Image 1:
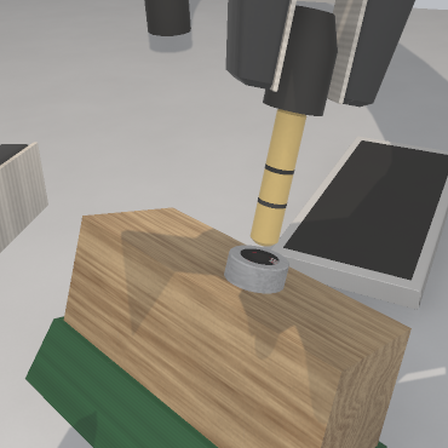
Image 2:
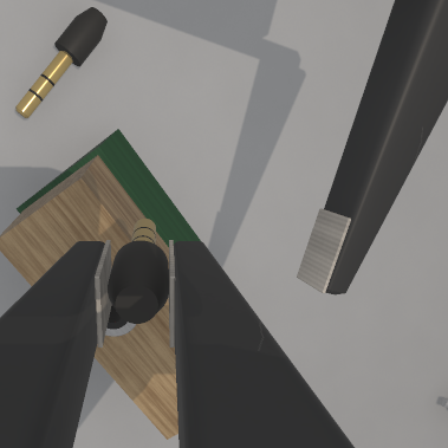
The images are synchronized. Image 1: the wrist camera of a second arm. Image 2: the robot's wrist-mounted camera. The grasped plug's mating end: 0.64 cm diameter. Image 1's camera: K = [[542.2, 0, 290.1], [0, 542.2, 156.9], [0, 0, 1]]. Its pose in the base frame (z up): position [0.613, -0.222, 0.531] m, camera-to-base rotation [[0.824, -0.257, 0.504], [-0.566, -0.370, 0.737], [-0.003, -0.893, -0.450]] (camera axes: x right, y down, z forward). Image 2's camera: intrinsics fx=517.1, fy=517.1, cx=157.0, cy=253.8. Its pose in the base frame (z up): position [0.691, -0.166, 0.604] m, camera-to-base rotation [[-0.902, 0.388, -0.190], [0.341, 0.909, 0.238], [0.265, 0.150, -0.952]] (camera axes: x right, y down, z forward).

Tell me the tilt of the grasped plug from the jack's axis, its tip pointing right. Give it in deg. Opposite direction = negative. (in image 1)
1
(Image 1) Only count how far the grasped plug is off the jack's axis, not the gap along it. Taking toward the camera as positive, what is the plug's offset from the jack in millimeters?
40 mm
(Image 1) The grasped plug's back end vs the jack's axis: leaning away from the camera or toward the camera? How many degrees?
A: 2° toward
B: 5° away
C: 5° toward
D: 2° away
A
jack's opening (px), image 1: (259, 256)
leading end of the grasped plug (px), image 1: (263, 242)
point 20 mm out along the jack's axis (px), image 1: (275, 192)
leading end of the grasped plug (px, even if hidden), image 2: (145, 228)
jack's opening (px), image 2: (112, 314)
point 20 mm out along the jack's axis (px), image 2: (104, 345)
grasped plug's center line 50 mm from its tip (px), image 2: (136, 304)
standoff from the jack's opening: 18 mm
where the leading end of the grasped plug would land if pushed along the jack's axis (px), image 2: (148, 209)
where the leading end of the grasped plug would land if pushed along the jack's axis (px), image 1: (245, 317)
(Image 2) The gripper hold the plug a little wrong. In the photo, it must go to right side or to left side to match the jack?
Left side
